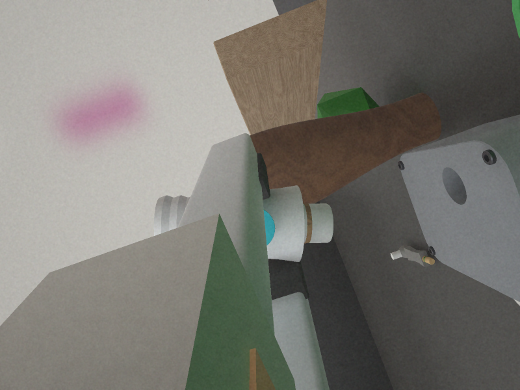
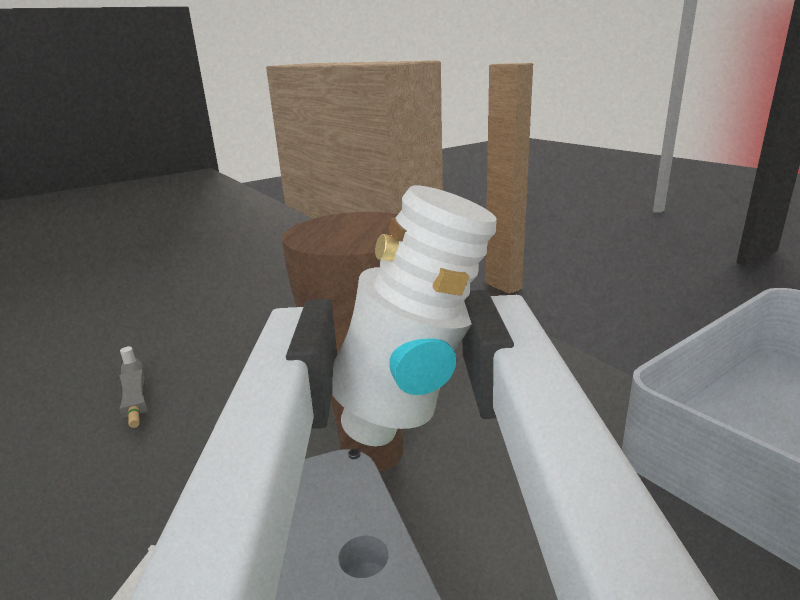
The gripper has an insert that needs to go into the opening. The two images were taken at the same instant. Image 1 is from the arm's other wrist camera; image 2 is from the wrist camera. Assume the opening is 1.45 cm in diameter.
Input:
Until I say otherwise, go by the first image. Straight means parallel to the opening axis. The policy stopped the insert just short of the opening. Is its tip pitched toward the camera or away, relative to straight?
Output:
Its tip is pitched away from the camera.
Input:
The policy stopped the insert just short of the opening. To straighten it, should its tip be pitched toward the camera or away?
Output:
Its tip should be pitched toward the camera.
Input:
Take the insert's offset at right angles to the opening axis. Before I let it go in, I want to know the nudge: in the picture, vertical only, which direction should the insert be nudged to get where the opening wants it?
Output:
Down
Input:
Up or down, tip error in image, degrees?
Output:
Down 19°
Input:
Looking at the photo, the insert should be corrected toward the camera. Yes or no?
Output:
No
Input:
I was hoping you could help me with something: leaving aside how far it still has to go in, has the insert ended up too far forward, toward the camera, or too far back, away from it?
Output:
forward
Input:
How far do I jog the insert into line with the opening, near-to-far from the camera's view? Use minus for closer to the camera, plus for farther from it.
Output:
+4.5 mm
